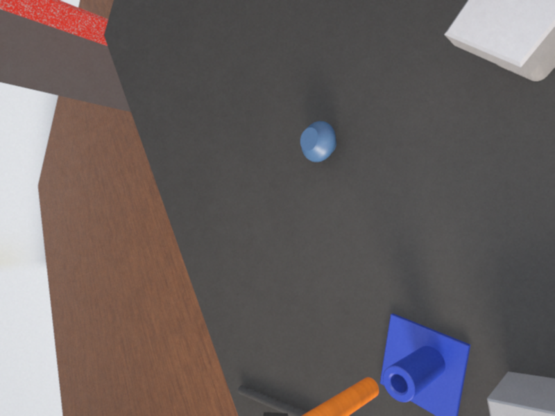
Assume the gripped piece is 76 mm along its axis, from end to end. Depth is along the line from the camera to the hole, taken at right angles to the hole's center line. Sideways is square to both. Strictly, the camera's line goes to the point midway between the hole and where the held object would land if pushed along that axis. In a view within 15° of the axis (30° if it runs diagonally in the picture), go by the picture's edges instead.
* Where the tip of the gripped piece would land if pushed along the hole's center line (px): (391, 373)

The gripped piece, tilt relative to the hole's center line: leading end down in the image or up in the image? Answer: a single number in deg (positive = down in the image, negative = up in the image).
0.0
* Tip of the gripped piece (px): (370, 387)
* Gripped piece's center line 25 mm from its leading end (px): (332, 411)
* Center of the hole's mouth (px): (397, 383)
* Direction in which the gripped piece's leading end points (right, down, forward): [0.72, 0.04, 0.69]
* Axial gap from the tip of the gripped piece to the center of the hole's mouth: 16.8 mm
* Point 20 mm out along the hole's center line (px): (373, 401)
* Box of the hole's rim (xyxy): [389, 374, 406, 393]
